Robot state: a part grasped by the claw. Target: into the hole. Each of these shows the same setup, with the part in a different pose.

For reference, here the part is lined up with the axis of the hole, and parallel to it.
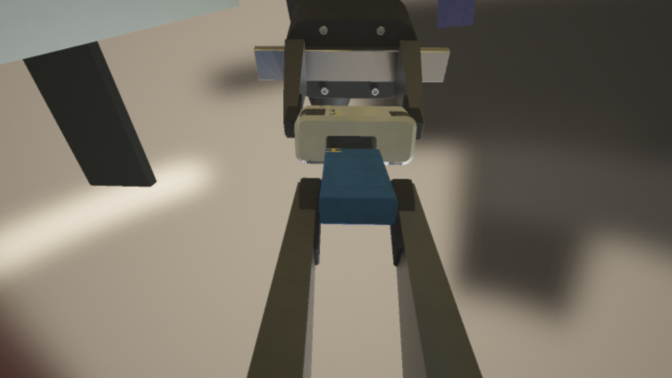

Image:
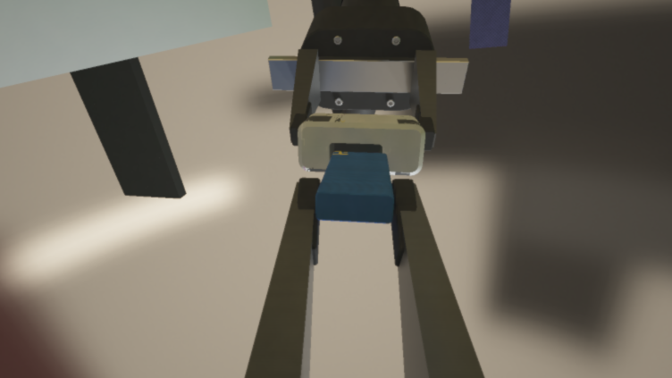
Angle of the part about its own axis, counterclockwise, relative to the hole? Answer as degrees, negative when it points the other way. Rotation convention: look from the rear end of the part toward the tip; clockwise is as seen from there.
0
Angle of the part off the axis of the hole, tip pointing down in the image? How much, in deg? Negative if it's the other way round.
0
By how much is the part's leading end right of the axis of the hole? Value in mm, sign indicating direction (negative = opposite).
1.9
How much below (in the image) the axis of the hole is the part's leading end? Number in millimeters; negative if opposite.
0.8
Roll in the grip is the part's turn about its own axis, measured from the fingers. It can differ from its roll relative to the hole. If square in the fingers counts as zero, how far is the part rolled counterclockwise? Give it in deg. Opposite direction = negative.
0
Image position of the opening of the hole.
(355, 154)
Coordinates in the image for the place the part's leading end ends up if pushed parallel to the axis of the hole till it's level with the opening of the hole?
(360, 156)

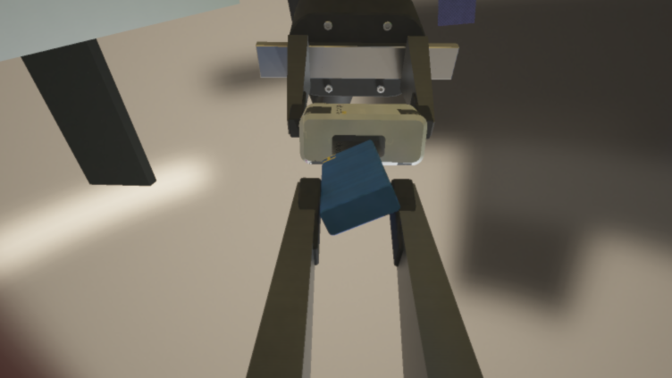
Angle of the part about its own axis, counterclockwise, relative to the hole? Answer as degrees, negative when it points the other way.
24
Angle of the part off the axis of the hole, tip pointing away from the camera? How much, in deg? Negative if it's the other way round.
0
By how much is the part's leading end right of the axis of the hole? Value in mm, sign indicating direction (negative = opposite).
-4.0
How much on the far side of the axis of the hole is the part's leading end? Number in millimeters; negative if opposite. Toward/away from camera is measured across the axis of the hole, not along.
1.6
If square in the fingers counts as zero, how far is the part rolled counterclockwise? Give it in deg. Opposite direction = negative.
24
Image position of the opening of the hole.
(358, 146)
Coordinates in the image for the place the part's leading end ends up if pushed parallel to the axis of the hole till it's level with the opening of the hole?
(349, 151)
